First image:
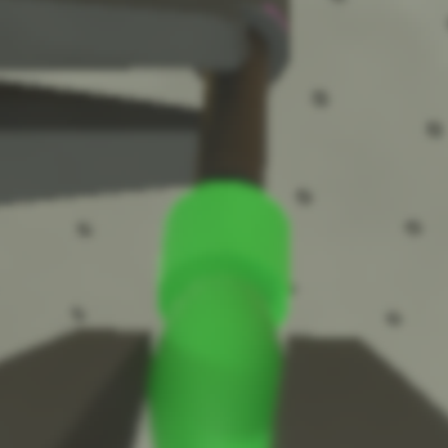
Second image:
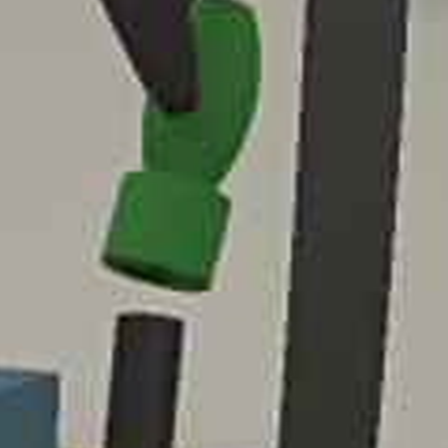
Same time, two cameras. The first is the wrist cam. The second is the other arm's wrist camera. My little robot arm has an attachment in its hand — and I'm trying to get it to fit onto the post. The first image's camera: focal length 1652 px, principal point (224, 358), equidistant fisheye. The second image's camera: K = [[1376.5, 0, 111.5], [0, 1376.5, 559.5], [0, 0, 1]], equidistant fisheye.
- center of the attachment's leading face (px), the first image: (227, 230)
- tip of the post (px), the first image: (228, 204)
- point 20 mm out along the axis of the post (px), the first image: (220, 326)
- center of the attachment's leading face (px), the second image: (155, 276)
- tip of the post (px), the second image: (150, 319)
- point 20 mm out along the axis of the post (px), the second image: (168, 137)
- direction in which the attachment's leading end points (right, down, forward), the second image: [-0.25, 0.97, 0.02]
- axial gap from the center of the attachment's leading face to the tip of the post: 4.6 mm
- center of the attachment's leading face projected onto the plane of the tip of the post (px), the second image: (150, 319)
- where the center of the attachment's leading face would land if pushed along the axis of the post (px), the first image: (229, 204)

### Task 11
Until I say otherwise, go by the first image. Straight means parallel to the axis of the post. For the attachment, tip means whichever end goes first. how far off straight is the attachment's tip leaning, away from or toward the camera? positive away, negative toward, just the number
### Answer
-9°

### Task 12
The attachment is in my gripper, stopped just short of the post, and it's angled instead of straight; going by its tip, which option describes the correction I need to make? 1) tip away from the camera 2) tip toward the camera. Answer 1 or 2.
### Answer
1

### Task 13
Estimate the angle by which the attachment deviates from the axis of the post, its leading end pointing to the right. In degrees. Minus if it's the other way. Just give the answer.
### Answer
0

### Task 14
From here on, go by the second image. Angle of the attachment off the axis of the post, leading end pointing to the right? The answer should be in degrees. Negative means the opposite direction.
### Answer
-9

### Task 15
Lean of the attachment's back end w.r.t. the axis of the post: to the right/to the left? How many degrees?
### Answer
right, 9°

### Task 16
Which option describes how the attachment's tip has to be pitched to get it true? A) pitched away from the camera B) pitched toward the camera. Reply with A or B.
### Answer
B
